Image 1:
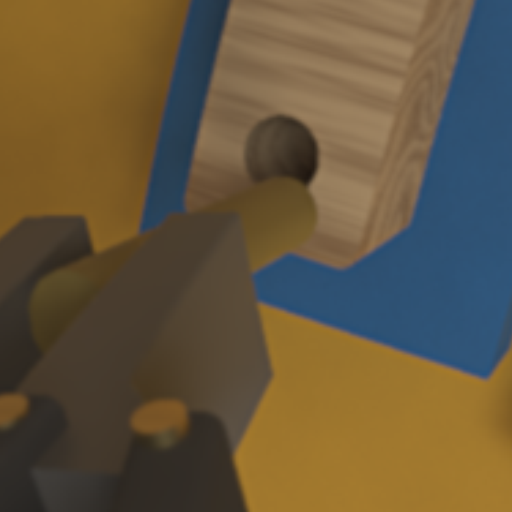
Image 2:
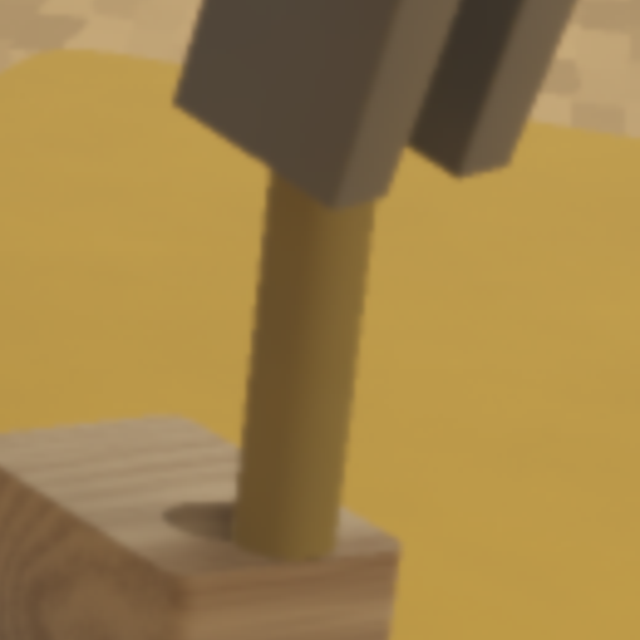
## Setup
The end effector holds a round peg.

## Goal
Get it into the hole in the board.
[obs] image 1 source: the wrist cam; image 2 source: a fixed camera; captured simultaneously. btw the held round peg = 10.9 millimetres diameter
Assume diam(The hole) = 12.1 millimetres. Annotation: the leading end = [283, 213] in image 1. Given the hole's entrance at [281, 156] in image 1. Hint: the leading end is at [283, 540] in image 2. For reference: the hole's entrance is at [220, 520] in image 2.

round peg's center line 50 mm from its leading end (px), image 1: [114, 298]
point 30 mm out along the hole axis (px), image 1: [192, 189]
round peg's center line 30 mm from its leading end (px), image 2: [314, 257]
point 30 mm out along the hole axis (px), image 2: [251, 238]
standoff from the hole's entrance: 0.000 m
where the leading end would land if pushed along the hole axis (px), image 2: [283, 543]
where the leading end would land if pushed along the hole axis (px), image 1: [284, 212]
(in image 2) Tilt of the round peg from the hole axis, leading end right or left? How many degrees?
0°
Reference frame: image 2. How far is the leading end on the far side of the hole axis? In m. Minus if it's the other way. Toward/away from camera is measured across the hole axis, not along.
-0.005
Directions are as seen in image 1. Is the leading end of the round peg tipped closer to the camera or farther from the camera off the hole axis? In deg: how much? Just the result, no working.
closer, 1°
